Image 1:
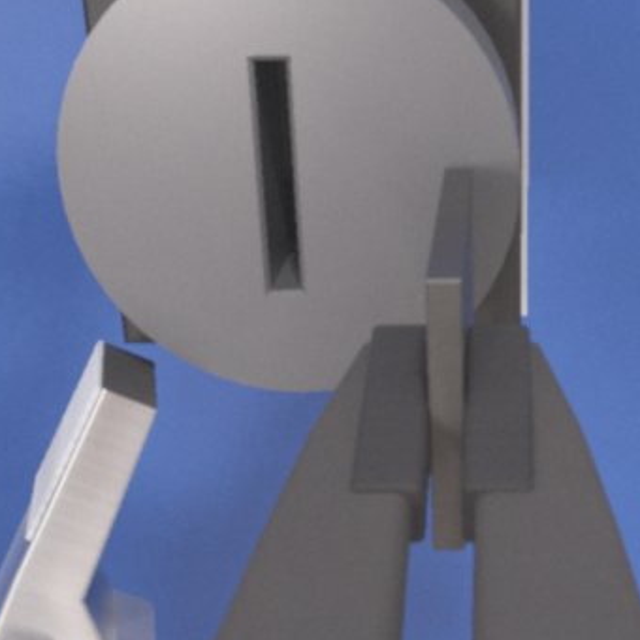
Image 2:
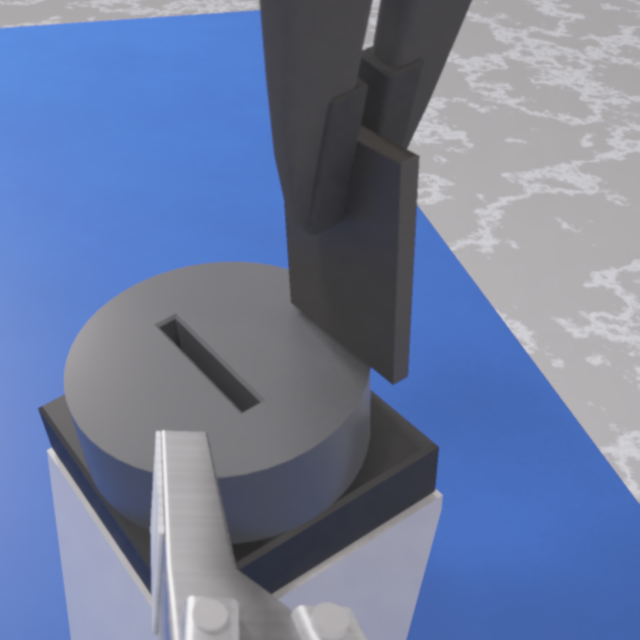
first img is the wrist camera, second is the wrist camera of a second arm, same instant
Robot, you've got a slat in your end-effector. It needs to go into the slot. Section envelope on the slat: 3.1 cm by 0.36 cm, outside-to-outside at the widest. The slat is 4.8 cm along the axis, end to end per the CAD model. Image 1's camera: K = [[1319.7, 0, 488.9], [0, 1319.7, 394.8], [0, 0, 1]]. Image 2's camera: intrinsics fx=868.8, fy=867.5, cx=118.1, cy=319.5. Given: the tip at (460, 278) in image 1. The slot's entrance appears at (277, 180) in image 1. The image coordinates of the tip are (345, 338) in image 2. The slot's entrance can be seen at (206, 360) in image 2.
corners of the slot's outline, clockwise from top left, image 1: (252, 61), (285, 61), (300, 291), (270, 291)
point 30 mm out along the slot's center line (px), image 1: (236, 243)
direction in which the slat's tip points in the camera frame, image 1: [0.01, -0.39, 0.92]
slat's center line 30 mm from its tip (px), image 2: (344, 214)
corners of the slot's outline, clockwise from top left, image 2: (158, 324), (175, 316), (260, 400), (242, 410)
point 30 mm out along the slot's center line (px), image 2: (187, 243)
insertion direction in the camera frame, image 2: [0.18, 0.74, 0.65]
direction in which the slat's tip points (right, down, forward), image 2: [0.18, 0.74, 0.65]
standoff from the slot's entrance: 1.3 mm
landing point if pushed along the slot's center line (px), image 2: (346, 342)
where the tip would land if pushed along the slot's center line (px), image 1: (460, 276)
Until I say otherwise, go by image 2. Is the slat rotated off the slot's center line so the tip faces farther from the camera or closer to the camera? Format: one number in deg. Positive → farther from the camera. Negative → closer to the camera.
0.0
